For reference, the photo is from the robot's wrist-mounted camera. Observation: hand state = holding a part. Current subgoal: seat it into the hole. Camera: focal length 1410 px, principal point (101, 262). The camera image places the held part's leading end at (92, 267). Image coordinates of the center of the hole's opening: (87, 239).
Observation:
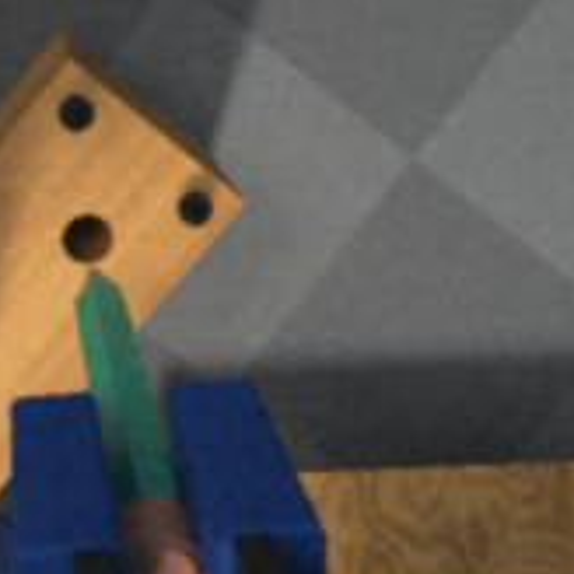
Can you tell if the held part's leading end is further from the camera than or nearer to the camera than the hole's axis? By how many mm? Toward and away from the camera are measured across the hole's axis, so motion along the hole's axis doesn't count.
1 mm further

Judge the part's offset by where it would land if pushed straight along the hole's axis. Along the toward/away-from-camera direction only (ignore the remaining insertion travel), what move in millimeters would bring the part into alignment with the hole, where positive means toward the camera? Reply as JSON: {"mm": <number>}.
{"mm": 1}

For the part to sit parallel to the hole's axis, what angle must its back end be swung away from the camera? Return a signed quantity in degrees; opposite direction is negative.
0
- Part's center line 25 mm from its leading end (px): (105, 323)
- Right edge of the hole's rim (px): (112, 233)
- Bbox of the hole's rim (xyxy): [61, 213, 113, 264]
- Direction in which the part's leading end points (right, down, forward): [-0.07, -0.28, 0.96]
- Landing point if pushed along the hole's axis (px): (87, 247)
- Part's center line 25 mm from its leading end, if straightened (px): (105, 323)
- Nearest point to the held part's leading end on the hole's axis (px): (92, 258)
